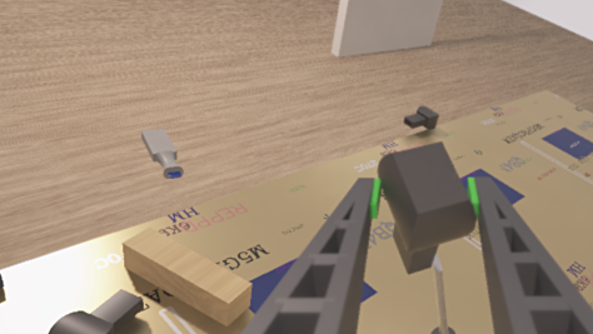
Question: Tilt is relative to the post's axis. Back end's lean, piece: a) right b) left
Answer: a
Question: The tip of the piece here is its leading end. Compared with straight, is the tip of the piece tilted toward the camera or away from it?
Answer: The tip is tilted 21.8° away from the camera.
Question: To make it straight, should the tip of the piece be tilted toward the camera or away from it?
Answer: The tip should be tilted 21.8° toward the camera.
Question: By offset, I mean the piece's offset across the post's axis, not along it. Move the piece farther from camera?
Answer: No
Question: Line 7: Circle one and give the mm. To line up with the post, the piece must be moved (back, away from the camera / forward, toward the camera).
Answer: Forward, toward the camera, 3.0 mm
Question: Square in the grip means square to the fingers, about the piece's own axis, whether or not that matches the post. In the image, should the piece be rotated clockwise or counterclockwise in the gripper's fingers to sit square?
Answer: clockwise
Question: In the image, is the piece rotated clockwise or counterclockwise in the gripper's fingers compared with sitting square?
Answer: counterclockwise
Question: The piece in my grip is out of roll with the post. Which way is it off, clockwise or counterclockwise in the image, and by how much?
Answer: Counterclockwise, by 10.7°.
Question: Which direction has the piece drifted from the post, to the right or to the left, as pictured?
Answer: It has drifted to the left.
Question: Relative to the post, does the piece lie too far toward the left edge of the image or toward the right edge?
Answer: It lies too far toward the left edge.
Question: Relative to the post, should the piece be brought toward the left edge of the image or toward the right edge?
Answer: It should be brought toward the right edge.
